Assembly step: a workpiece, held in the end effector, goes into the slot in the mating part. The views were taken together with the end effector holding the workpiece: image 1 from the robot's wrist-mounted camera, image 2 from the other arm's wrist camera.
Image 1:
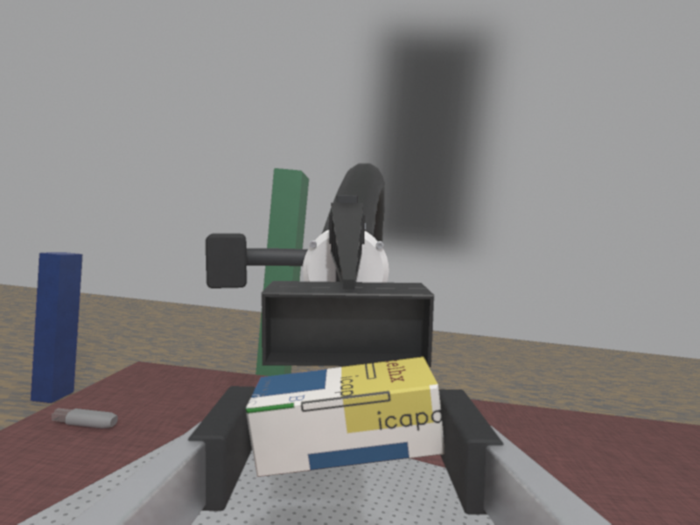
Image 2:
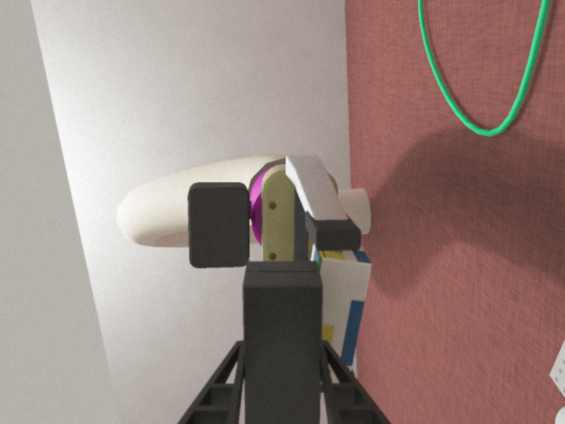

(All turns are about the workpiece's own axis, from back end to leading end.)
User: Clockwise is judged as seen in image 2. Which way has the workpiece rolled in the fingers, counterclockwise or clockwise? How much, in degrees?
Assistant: Clockwise, 8 deg

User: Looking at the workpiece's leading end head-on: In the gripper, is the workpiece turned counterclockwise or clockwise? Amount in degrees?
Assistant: Clockwise, 8 deg

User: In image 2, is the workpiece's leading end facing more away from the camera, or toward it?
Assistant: Toward

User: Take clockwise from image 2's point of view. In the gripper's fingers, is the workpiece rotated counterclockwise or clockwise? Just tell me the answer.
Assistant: Clockwise

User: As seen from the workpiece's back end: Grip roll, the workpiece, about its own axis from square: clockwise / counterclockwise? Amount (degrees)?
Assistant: Counterclockwise, 8 deg
